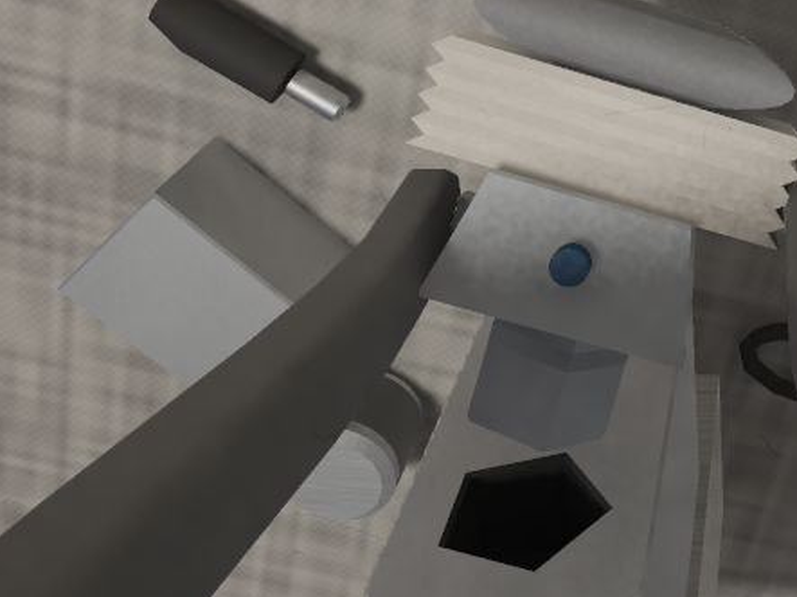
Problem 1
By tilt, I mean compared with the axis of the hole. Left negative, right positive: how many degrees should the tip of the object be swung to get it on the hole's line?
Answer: 21°
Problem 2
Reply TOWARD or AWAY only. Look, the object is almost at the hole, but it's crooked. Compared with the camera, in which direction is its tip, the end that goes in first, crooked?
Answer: TOWARD
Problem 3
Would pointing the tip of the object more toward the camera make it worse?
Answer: Yes
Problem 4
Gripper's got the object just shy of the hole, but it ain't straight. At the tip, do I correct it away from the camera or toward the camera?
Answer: Away
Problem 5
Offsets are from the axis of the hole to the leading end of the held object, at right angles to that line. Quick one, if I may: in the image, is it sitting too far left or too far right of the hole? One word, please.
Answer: right
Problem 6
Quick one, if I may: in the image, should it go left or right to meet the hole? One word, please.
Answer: left
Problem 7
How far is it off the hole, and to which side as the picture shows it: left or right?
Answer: 2.2 mm to the right
